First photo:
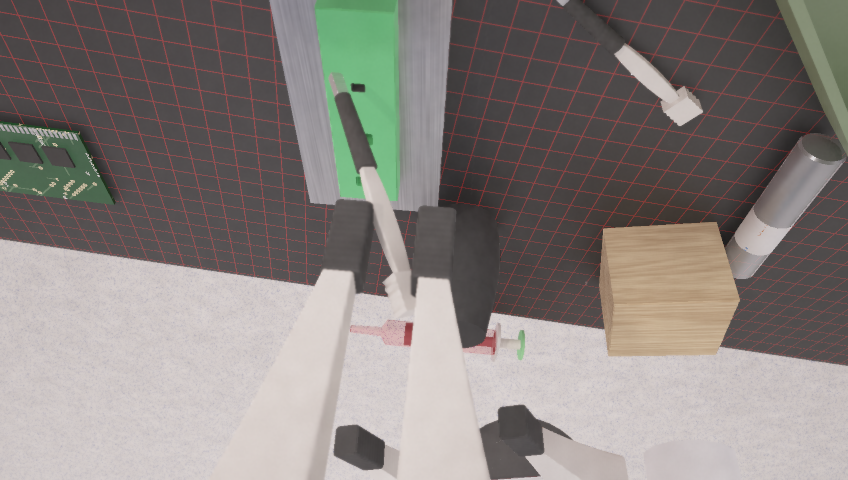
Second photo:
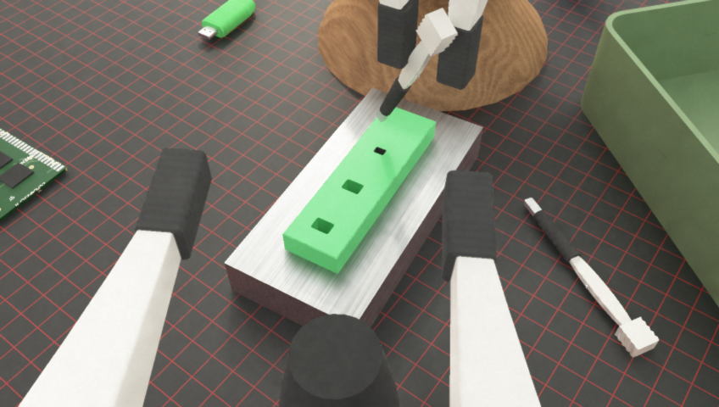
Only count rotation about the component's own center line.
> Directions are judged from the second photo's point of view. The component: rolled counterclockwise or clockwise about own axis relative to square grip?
clockwise
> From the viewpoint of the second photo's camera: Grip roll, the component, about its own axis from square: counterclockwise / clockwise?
clockwise
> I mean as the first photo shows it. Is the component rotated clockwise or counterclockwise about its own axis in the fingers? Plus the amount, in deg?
clockwise, 32 deg
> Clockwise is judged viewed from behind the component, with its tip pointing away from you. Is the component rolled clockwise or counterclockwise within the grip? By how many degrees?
clockwise, 32 deg
